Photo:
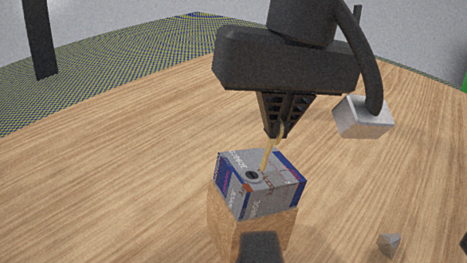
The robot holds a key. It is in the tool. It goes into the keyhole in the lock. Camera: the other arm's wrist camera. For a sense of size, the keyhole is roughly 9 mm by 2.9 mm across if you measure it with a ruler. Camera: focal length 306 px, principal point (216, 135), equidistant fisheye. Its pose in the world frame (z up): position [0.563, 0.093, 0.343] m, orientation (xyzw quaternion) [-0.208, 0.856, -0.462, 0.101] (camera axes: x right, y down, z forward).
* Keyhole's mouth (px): (251, 175)
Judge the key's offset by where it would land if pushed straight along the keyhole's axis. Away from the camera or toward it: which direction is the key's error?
Toward the camera.
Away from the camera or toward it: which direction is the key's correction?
Away from the camera.
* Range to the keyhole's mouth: 31.6 cm
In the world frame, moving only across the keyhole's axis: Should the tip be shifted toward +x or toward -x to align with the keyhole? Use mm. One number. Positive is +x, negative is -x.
9.9
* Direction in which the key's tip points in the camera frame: [-0.18, 0.85, 0.49]
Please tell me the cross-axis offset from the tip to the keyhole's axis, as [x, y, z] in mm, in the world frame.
[9.9, -8.1, 0.0]
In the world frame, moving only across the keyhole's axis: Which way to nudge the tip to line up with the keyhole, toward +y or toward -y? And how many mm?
8.1 mm -y
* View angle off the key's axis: 57°
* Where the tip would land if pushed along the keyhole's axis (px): (258, 182)
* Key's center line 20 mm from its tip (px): (267, 153)
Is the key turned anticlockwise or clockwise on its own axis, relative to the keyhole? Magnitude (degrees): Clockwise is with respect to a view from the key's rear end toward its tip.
Hard to tell from this view: probably between 20° clockwise and 29° anticlockwise. A closer look or another angle would help.
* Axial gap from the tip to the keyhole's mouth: 15.2 mm
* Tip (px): (261, 170)
